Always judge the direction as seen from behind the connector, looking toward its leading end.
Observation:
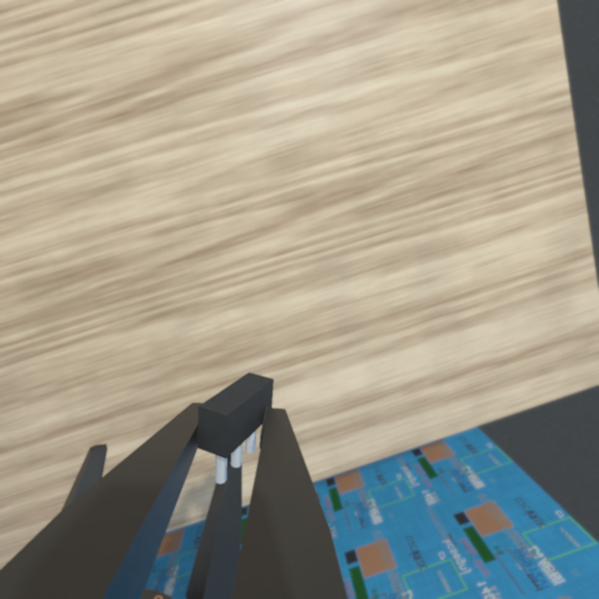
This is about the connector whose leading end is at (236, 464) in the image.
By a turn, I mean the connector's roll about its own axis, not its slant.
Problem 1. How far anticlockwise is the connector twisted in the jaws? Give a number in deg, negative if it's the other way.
-24

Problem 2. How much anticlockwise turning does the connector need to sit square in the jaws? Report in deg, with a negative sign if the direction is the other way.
24
